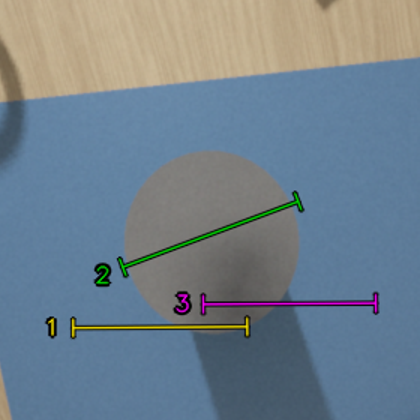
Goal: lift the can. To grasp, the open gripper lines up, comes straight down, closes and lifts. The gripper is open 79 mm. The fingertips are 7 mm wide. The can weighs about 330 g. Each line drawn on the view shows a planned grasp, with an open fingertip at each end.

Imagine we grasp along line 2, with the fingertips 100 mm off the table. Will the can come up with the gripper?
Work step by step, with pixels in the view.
Open fingertips: [122, 267] and [298, 201]
Way in: clear.
The fingers overlap it by 22 mm from their tips.
Width at the pads: 65 mm
Once gripped, the pads press on it about 10° from head-on.
Weight: about 330 g
Center of mass: [219, 256], 7 mm horizontally from the middle of where it's gripped
The pads can hold that.
Answer: Yes
